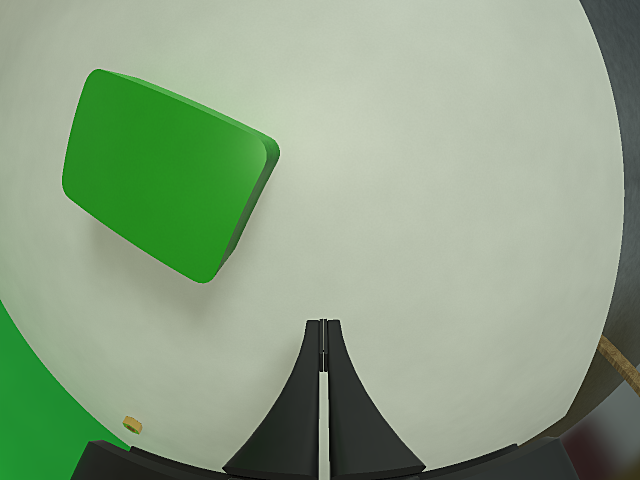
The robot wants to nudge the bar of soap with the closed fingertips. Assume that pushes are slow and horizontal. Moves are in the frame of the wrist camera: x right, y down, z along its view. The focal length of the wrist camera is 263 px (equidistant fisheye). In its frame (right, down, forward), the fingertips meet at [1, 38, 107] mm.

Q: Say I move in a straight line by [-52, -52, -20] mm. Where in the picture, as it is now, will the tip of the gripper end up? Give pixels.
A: [183, 200]

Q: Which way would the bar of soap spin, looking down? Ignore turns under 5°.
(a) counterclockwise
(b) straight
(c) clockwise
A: b

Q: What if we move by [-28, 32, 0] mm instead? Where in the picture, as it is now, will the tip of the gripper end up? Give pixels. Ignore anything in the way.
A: [263, 388]

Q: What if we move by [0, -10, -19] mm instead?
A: [324, 318]

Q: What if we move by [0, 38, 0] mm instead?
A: [323, 400]
